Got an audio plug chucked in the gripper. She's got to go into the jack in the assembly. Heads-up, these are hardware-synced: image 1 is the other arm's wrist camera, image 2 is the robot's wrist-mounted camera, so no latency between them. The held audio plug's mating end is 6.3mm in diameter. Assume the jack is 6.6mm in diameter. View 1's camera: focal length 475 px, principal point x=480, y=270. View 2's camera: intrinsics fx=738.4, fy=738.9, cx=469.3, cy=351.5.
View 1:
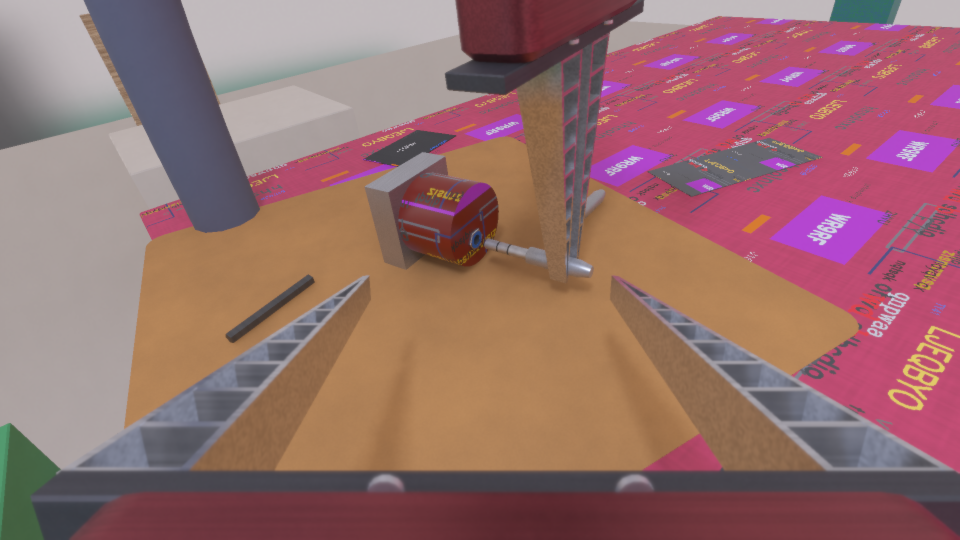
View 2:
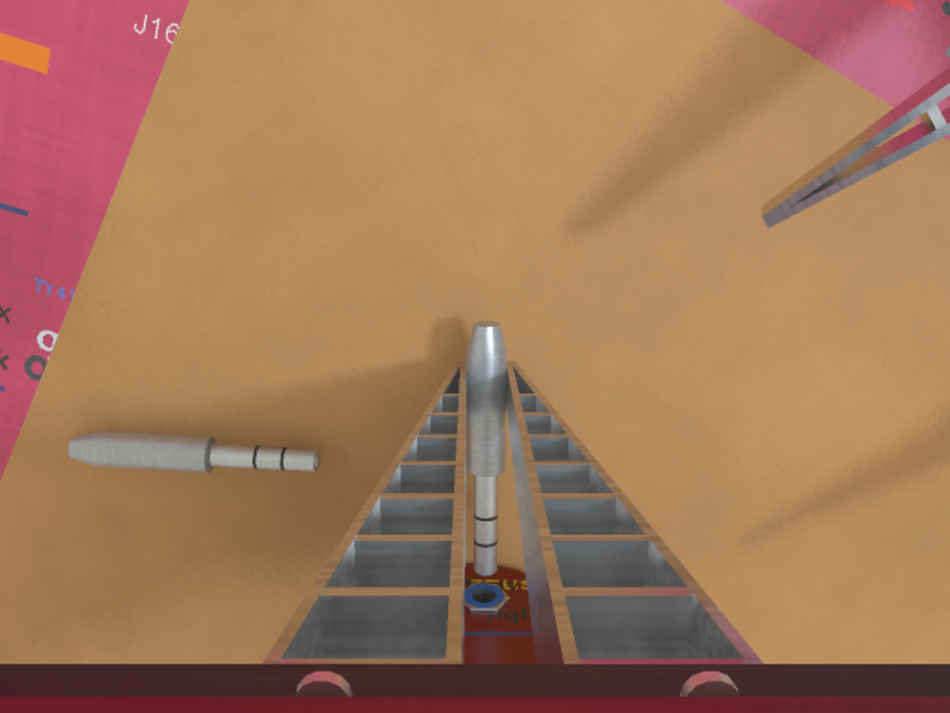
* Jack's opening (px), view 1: x=476, y=239
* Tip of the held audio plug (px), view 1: x=486, y=243
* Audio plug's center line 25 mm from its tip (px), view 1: x=521, y=253
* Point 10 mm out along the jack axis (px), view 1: x=490, y=243
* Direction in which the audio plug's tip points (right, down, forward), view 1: [-0.83, -0.26, 0.50]
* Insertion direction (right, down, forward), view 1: [-0.83, -0.26, 0.50]
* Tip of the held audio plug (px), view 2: x=485, y=571
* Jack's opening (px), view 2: x=483, y=595
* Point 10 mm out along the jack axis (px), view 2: x=484, y=562
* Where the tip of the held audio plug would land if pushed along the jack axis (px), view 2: x=485, y=594
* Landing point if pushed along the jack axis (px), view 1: x=476, y=240
